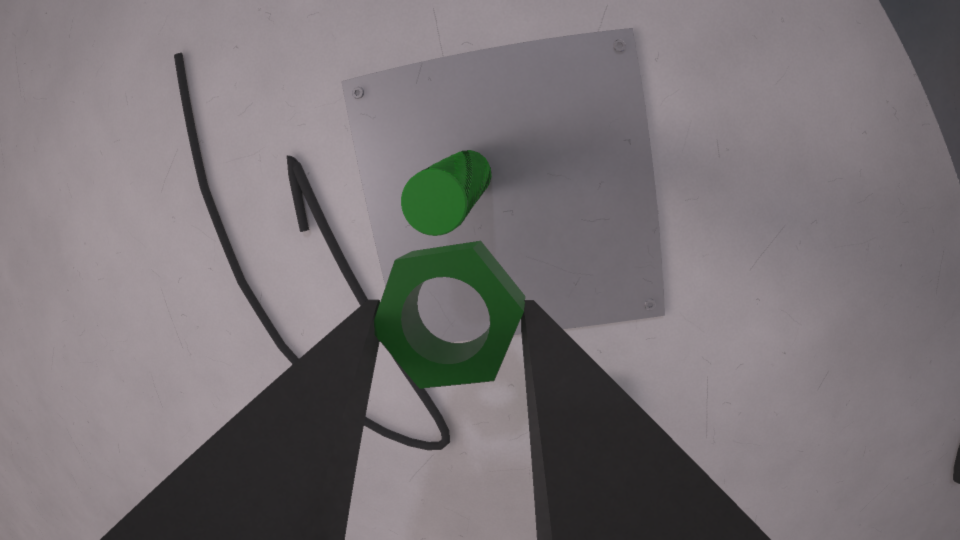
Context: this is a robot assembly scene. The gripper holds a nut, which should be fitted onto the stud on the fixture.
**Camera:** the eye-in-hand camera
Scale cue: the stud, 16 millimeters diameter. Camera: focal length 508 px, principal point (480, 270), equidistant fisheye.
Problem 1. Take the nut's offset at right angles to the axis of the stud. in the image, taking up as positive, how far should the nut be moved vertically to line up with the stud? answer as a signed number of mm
+19.6 mm
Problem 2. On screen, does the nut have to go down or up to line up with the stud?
Up
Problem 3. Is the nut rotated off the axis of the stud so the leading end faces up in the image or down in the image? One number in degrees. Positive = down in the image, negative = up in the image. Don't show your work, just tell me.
9
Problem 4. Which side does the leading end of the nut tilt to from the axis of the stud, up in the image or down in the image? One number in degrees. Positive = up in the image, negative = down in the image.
-9
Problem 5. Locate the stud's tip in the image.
(433, 203)
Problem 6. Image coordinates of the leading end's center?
(456, 305)
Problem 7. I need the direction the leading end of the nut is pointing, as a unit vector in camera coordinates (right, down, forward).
[0.11, -0.16, 0.98]
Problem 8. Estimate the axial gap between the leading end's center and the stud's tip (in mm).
11.7
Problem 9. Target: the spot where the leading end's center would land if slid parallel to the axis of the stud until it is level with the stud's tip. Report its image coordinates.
(464, 286)
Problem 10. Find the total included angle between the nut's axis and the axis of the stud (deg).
9
